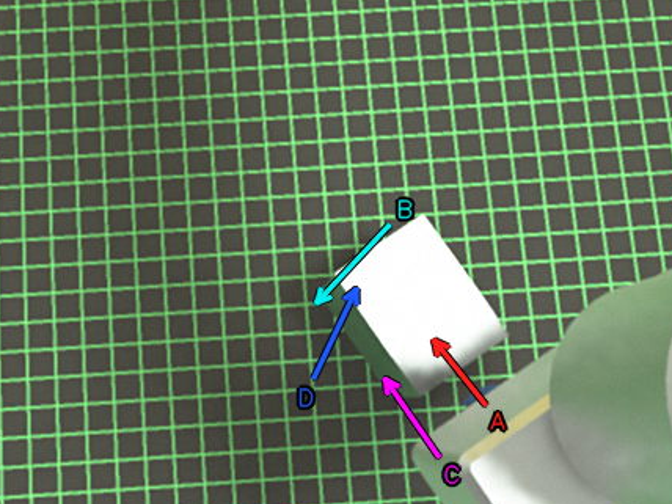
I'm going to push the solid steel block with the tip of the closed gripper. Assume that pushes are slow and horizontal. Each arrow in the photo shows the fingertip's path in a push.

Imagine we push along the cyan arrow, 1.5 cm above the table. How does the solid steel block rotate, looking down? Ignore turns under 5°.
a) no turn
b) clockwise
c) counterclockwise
c
